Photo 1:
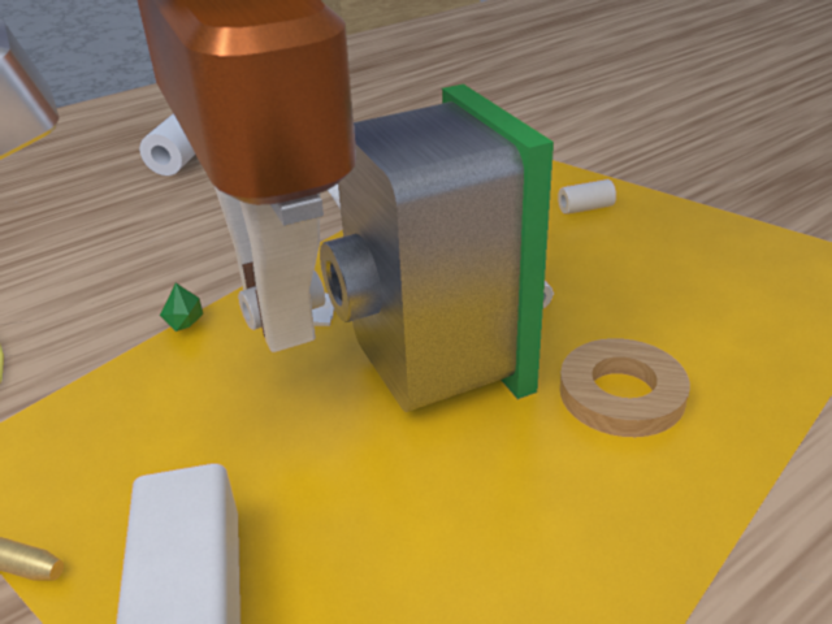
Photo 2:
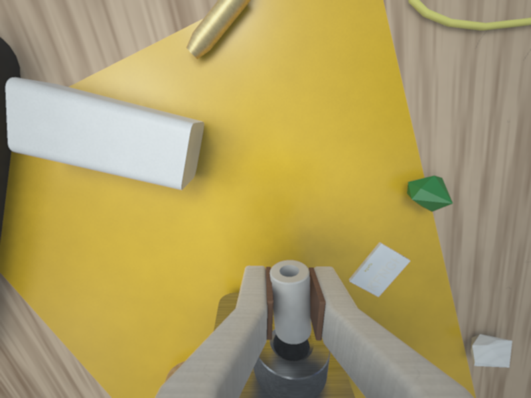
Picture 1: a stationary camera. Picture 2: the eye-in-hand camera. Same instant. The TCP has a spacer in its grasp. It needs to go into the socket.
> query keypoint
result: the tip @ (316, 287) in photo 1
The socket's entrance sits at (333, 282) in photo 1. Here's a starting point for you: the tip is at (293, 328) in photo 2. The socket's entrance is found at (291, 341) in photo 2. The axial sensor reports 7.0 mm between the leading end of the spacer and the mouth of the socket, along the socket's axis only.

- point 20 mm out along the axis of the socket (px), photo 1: (284, 296)
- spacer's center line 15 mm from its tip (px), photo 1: (280, 299)
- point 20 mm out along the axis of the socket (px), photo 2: (294, 303)
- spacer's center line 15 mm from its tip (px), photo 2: (291, 299)
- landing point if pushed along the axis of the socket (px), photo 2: (292, 341)
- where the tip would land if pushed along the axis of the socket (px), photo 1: (333, 282)
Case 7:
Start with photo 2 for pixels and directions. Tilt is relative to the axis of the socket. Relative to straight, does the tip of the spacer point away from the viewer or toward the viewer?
away
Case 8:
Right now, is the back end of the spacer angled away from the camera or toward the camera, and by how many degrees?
Toward the camera, 2 degrees
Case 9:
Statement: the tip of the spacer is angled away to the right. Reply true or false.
true
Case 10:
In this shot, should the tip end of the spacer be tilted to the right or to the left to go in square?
It should be tilted to the left.
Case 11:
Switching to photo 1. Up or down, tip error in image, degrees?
Up 3°
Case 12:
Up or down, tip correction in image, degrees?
Down 3°
